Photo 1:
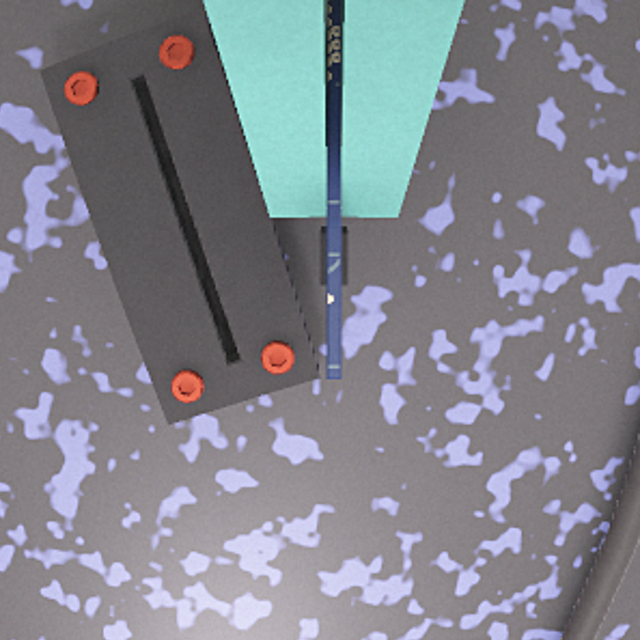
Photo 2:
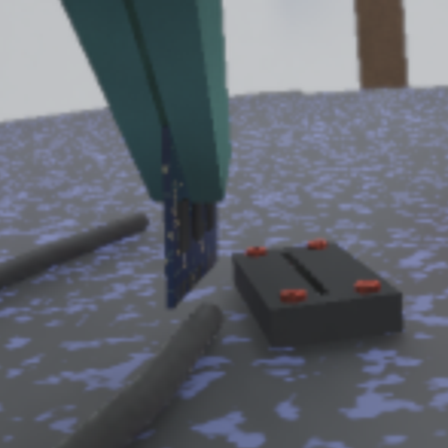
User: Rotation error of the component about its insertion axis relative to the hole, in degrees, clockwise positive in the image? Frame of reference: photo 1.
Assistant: +16
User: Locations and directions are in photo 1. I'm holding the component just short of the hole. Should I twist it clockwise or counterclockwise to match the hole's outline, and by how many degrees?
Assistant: Counterclockwise, 16 degrees.
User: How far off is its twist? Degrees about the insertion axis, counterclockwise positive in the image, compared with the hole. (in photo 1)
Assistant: -16
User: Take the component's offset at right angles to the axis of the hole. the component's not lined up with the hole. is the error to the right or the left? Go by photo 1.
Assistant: to the right
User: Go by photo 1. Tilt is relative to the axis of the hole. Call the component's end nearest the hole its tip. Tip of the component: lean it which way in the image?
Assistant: Left
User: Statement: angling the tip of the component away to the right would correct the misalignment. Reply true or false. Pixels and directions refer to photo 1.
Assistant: false
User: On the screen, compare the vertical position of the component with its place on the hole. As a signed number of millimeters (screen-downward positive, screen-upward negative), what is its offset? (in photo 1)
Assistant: -8 mm
